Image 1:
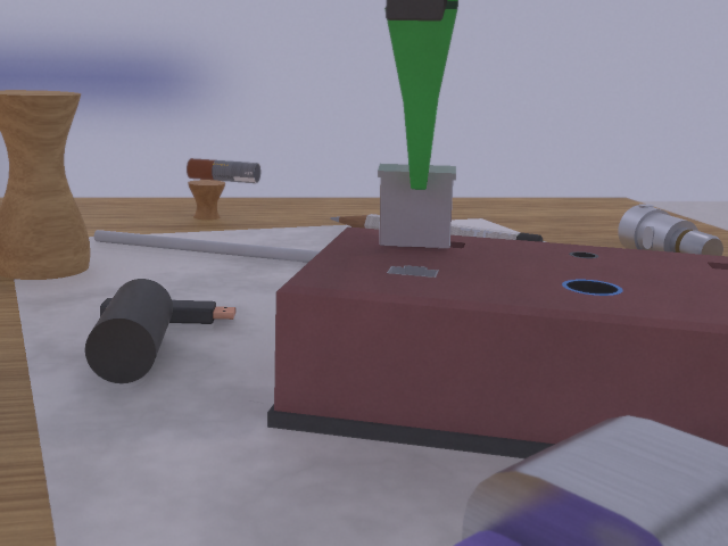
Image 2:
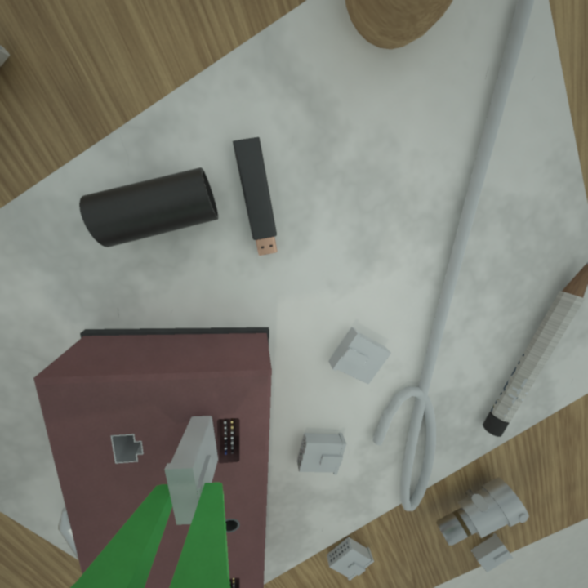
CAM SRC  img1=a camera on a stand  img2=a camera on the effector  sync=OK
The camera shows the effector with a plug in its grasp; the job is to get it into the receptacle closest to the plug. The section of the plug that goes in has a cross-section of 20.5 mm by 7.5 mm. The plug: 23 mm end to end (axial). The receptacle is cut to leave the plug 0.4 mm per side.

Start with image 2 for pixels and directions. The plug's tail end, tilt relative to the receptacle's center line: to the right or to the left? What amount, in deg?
8° left
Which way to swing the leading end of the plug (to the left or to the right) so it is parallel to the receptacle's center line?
Left
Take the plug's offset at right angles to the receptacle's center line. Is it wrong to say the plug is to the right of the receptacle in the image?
Yes
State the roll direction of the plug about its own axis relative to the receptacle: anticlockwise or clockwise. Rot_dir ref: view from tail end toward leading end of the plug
Anticlockwise
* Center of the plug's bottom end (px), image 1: [414, 243]
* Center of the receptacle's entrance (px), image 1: [429, 242]
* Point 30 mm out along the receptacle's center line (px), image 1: [435, 143]
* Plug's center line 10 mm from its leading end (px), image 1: [416, 210]
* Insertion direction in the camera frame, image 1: [-0.04, 0.97, 0.25]
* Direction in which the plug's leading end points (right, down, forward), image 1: [-0.01, 0.93, 0.37]
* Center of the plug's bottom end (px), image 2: [205, 438]
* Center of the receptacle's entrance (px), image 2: [228, 441]
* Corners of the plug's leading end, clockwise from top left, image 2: [191, 416], [211, 415], [218, 459], [198, 460]
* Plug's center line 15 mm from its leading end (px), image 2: [192, 474]
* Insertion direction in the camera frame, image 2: [-0.15, -0.31, 0.94]
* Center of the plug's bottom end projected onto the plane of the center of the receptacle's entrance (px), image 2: [205, 435]
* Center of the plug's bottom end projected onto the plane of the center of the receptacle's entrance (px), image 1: [414, 247]
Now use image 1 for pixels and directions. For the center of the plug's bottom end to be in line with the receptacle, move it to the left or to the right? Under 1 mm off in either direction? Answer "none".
Right
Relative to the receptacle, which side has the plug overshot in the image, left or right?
Left
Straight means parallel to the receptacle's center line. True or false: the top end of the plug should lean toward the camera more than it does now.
False
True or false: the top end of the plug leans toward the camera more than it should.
True
